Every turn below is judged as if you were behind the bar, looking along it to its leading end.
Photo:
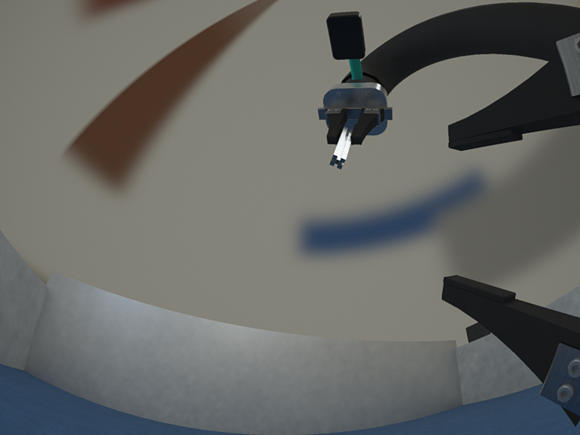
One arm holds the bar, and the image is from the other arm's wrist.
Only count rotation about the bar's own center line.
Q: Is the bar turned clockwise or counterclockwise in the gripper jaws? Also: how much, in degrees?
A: 26.1° counterclockwise
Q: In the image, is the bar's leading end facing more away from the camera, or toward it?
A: toward
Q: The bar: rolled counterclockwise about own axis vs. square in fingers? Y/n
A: yes
